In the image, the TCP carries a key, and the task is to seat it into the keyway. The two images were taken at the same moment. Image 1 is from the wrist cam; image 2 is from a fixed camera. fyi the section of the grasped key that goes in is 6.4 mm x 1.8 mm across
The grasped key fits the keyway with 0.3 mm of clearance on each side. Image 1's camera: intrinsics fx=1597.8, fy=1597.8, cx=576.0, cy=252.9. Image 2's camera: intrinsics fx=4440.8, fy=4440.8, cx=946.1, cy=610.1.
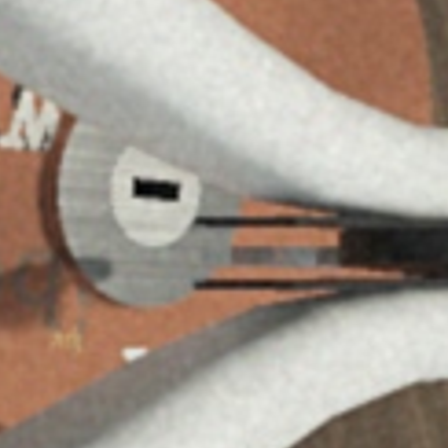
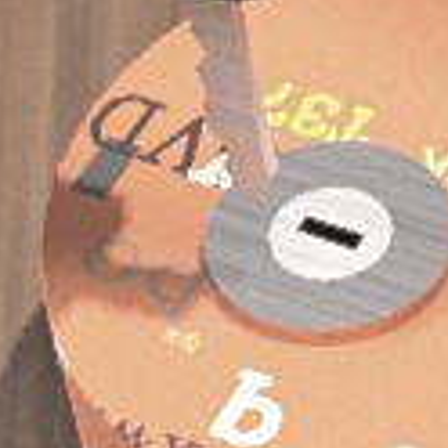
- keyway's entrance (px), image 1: (156, 189)
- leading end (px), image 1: (203, 257)
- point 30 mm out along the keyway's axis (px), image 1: (364, 203)
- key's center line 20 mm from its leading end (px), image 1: (339, 257)
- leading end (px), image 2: (251, 188)
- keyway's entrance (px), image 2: (330, 233)
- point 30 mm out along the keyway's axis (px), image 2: (292, 25)
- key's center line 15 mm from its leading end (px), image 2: (225, 73)
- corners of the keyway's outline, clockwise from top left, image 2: (306, 215), (366, 235), (355, 251), (295, 231)
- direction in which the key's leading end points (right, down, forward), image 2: [0.05, 0.67, 0.74]
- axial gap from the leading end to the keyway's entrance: 12.0 mm
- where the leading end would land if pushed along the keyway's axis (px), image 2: (267, 268)
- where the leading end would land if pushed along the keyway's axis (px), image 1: (125, 249)
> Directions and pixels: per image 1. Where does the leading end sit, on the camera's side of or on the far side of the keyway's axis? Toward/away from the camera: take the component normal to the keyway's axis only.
camera's side
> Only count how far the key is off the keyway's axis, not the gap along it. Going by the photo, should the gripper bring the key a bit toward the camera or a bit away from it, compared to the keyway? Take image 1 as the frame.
A bit away from the camera, 3.6 mm.
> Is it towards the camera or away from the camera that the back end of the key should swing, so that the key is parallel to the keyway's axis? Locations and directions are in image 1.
away
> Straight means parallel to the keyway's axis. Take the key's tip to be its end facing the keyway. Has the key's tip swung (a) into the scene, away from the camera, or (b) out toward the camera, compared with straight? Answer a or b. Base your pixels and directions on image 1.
a
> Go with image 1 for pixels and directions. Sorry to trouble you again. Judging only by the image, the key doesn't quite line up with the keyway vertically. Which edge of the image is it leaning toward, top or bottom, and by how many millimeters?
Bottom, 6.7 mm
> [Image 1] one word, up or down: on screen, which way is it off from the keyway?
down
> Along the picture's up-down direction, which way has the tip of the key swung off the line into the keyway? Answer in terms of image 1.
Downward
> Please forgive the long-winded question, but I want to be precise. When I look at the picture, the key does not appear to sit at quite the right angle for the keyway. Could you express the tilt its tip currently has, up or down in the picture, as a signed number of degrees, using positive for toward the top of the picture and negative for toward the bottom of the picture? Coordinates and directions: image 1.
-4°
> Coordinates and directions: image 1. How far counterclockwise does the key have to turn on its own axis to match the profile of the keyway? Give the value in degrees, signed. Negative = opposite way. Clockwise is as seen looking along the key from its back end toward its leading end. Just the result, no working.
2
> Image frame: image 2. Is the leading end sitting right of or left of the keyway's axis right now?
left
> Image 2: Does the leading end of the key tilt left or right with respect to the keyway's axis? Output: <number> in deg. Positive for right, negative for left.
1
